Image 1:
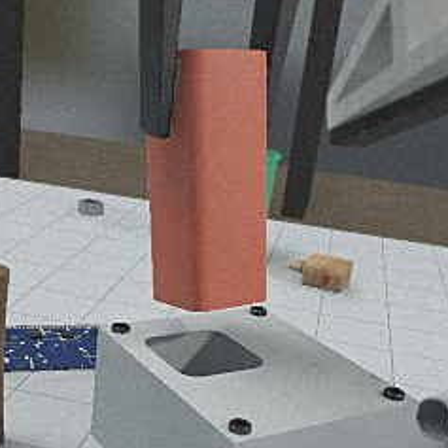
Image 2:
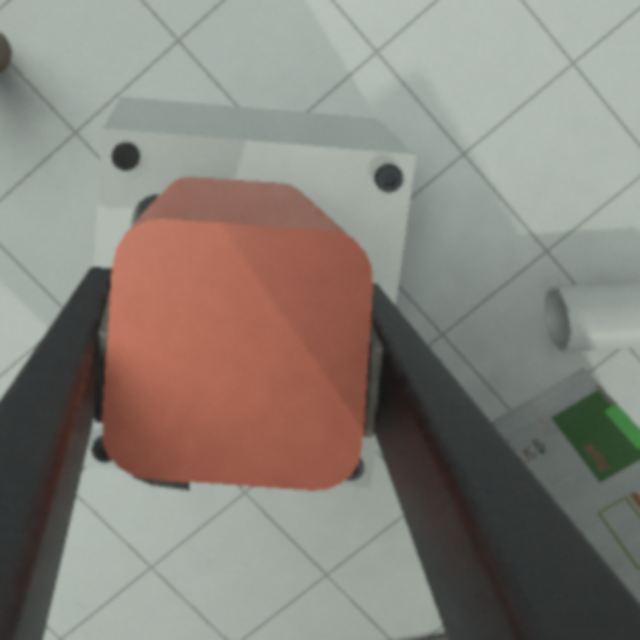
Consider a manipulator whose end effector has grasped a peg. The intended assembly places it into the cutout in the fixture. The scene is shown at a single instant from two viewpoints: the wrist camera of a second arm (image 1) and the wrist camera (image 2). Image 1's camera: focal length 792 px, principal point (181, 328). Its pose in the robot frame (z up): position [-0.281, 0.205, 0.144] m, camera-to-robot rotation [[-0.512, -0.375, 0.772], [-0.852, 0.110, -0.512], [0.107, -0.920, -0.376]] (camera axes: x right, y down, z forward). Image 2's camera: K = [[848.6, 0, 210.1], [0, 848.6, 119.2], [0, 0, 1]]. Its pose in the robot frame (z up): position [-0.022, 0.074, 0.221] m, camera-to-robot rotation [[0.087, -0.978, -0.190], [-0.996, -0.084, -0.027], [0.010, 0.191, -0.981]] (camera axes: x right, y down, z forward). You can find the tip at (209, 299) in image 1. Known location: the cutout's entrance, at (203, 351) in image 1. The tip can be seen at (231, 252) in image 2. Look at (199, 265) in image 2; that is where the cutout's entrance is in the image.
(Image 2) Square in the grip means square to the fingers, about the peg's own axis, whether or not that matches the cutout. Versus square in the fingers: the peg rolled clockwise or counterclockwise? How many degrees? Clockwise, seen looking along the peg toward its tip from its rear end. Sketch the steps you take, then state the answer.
Across its tip, its midline runs from (158, 247) to (304, 257)
Square in the fingers, that would run from (158, 247) to (304, 257)
So it's rolled about 0°
Answer: 0 degrees

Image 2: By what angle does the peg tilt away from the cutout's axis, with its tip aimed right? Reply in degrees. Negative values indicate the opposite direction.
1

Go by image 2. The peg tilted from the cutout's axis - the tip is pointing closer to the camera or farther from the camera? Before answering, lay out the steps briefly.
If it were straight, the peg would be seen about 20° from end-on
It's seen about 9° from end-on
Its rear end leans 20 - 9 = 11° closer to the camera, so its tip points farther from the camera
Answer: farther

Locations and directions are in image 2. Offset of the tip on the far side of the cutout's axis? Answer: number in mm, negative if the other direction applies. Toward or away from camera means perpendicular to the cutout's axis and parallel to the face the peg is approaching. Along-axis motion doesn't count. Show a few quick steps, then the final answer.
Image 2: tip at (231, 252), cutout at (199, 265)
Image 1: tip at (209, 299), cutout at (203, 351)
Let g be the gap along the axis, d the offset away from image 2's camera, and s the offset to the right in image 2
s ≈ 7.0 mm
In image 2 it looks -2.6 mm out along the axis: 0.35 g + 0.93 d - 0.05 s = -2.6
In image 1 it looks 17.4 mm out along the axis: 0.92 g - 0.29 d + 0.27 s = 17.4
Solving: g = 14.4 mm, d = -7.8 mm
Answer: -7.8
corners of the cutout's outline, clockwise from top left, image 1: (137, 338), (217, 328), (271, 365), (187, 379)
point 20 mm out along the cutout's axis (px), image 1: (210, 293)
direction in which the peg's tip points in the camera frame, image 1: [0.03, 0.97, 0.24]
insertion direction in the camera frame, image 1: [-0.11, 0.92, 0.38]
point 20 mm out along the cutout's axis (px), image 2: (199, 301)
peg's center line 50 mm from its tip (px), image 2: (234, 305)
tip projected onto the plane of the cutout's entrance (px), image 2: (229, 230)
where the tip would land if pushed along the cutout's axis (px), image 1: (204, 339)
